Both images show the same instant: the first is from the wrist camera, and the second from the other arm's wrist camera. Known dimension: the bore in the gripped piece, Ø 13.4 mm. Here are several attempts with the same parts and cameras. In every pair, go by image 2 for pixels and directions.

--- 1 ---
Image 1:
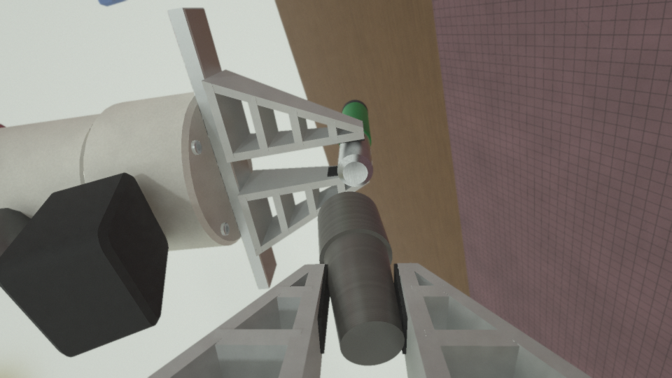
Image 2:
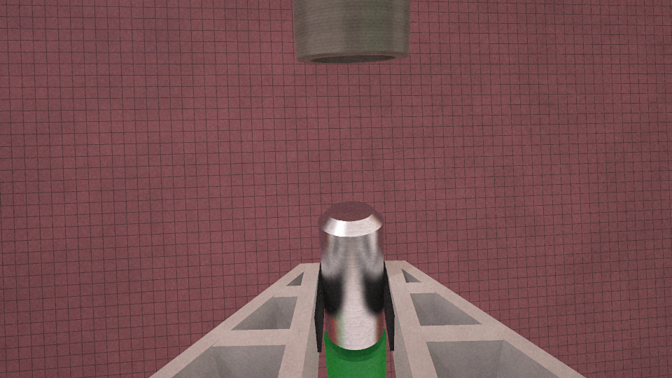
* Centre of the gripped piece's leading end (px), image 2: (352, 59)
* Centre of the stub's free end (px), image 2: (350, 210)

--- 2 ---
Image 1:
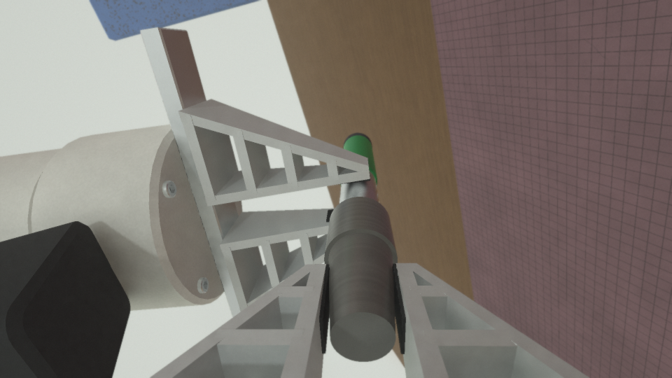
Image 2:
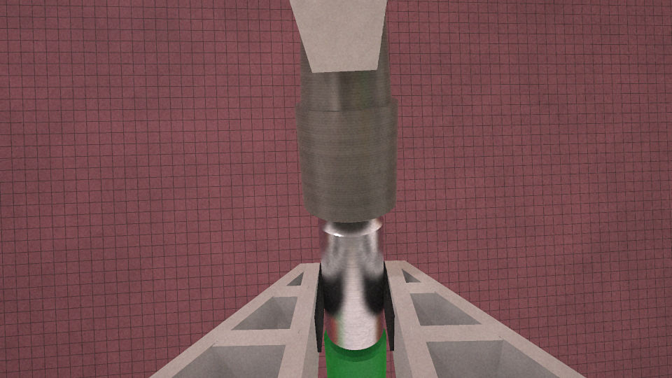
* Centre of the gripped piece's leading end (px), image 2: (349, 201)
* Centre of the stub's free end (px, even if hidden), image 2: (350, 210)

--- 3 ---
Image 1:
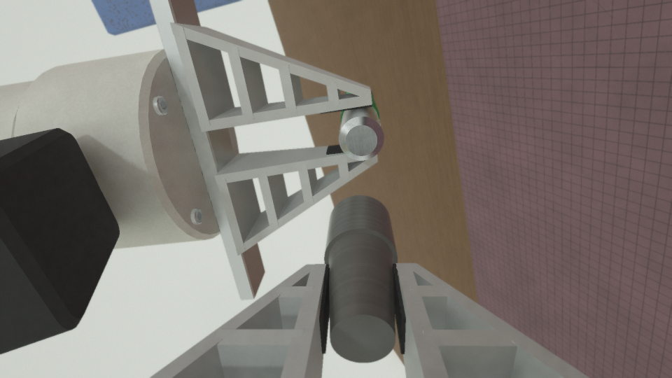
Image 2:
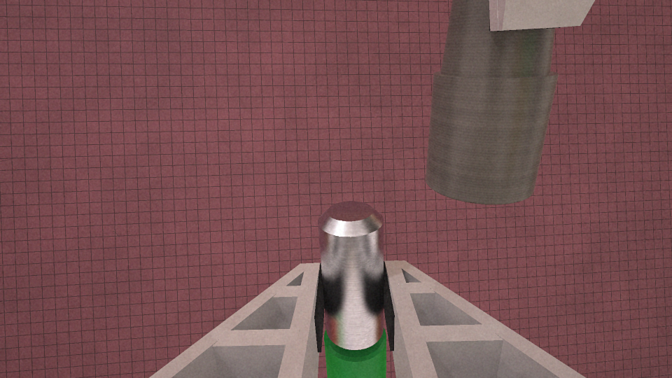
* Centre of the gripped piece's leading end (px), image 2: (476, 183)
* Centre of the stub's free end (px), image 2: (350, 210)

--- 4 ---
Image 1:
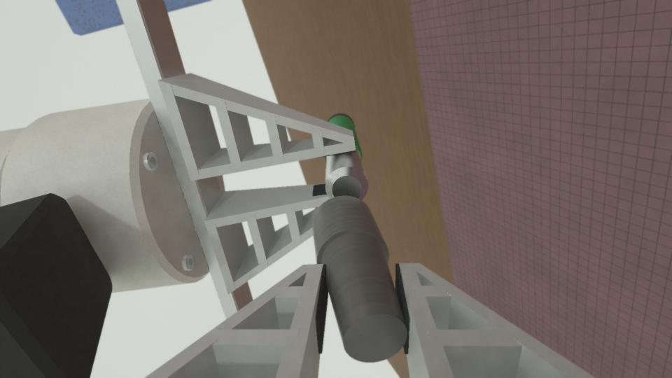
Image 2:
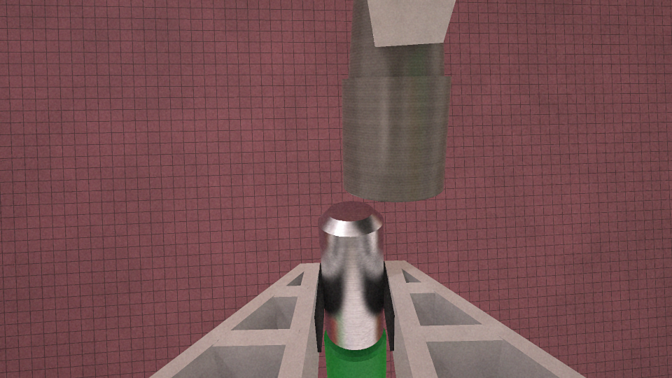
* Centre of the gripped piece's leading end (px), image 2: (392, 186)
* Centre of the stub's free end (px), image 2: (350, 210)

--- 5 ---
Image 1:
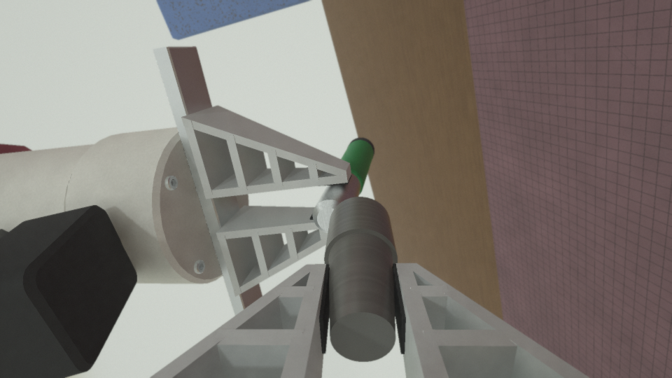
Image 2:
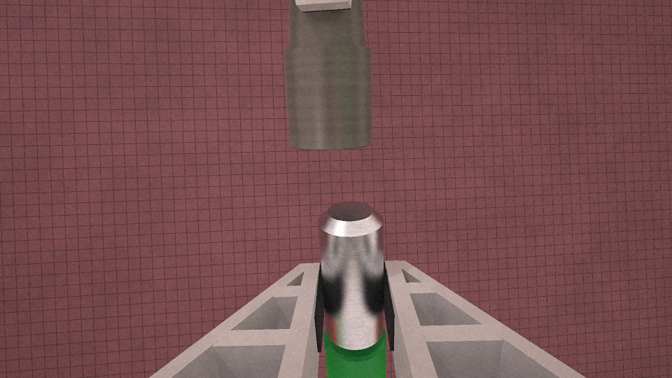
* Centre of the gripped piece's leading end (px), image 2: (331, 144)
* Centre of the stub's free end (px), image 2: (350, 210)

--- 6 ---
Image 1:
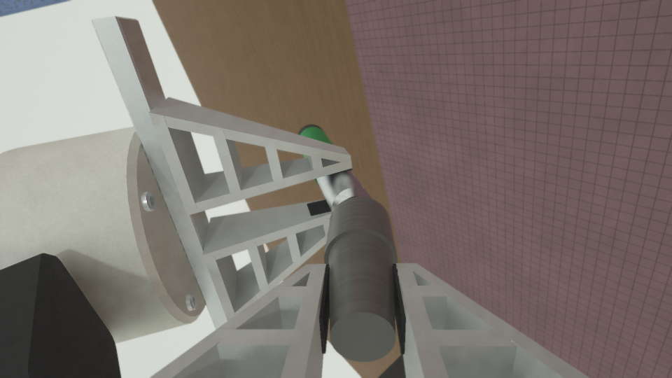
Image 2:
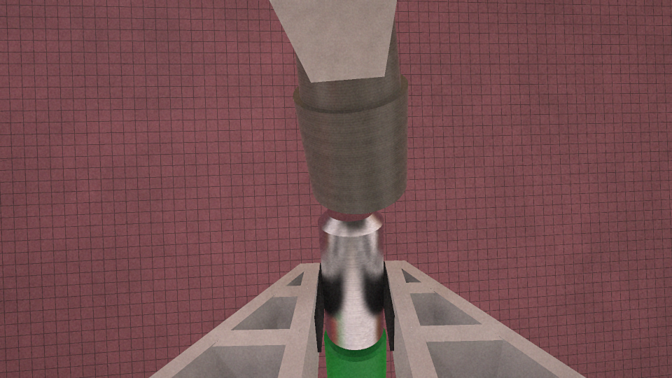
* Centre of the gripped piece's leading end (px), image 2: (358, 183)
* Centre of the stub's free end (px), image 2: (350, 210)
